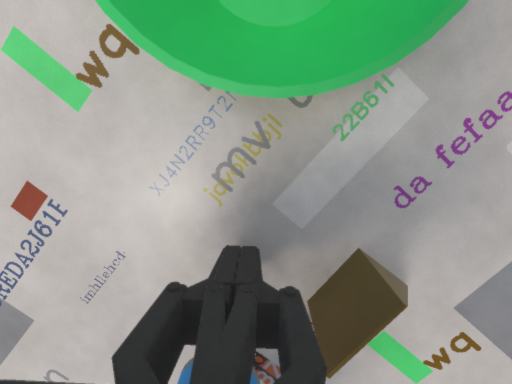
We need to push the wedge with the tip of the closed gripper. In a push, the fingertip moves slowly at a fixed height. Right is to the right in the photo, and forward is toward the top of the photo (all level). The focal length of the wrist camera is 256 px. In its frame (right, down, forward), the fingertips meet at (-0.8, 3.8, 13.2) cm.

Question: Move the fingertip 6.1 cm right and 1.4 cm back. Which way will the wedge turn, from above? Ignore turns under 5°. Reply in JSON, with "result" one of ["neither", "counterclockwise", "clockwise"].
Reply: {"result": "clockwise"}

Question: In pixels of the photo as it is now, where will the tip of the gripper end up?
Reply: (358, 291)

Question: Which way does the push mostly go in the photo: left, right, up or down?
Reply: right

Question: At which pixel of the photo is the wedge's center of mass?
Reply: (358, 306)

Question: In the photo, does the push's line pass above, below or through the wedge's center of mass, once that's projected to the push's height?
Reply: Above it

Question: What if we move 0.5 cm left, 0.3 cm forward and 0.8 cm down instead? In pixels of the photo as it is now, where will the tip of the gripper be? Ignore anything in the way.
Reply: (233, 252)

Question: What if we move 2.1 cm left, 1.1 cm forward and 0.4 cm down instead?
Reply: (200, 242)

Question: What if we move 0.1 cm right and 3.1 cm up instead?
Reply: (237, 305)
